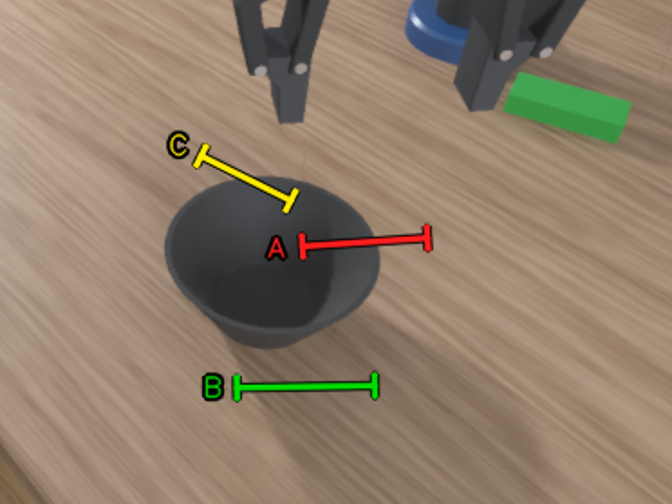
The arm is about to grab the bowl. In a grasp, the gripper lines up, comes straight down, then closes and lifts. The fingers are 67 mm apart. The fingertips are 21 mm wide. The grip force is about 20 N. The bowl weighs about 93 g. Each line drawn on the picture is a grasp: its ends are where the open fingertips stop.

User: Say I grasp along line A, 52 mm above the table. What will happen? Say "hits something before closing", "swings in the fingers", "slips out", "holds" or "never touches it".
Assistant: never touches it
